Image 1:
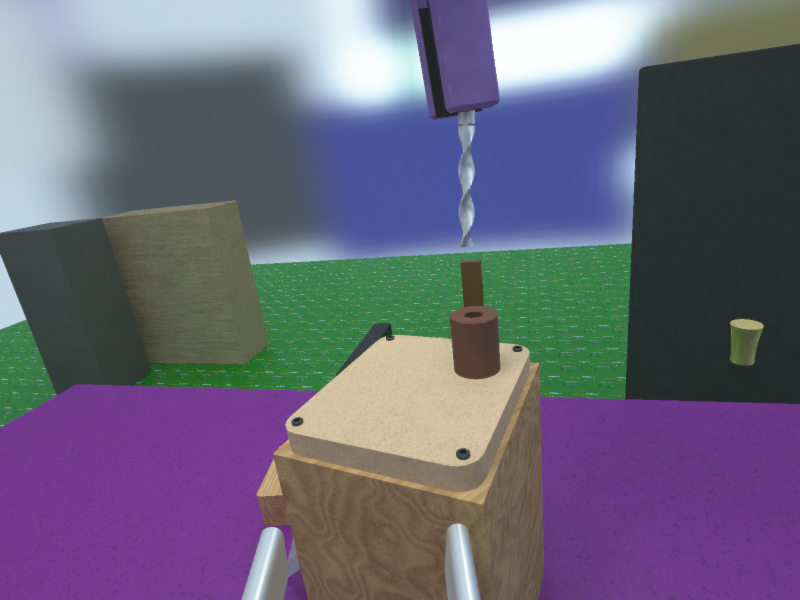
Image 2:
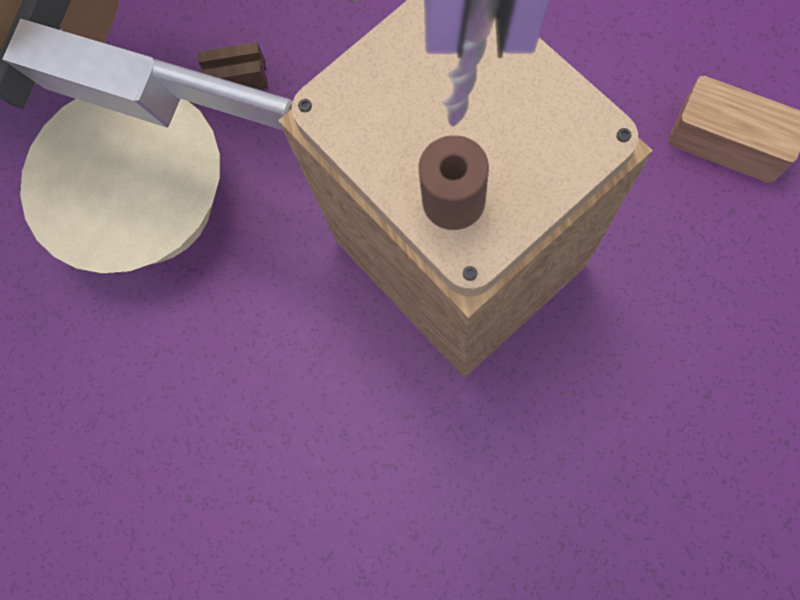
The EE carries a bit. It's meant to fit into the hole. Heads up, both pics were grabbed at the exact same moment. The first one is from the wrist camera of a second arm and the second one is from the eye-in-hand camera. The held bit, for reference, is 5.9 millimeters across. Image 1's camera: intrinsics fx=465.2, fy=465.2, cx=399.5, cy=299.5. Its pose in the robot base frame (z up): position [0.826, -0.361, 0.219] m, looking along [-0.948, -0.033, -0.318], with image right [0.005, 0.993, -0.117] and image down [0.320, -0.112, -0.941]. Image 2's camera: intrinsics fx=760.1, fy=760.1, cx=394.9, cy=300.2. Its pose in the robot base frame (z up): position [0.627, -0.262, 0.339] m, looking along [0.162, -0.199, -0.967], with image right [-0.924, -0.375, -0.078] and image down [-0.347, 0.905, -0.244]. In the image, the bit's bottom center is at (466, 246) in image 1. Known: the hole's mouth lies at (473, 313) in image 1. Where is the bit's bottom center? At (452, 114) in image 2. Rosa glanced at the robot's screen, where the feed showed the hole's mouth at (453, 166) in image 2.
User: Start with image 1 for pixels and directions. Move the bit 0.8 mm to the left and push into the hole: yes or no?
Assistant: No. That move goes the wrong way. Swing the bit's rear end 4° to the left and 8° nearer to the camera, pivoting on its bottom. Shift the bit 0.8 mm to the right. Then slide it straight in.
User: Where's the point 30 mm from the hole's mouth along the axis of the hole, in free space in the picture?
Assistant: (467, 237)
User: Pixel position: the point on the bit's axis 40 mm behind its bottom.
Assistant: (466, 132)
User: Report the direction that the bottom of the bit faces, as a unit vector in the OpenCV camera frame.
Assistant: [0.03, 0.98, 0.19]
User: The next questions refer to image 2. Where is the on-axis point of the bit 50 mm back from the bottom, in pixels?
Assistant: (479, 4)
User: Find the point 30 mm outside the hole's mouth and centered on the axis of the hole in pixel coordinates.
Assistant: (452, 111)
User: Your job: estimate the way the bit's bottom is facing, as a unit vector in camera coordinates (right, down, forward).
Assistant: [-0.01, 0.11, 0.99]
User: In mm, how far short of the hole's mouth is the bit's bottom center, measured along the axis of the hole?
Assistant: 26.9 mm
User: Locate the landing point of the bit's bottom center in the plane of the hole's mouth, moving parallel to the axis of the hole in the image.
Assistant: (453, 163)
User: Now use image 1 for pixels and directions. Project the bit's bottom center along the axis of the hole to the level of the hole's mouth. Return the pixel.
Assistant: (471, 314)
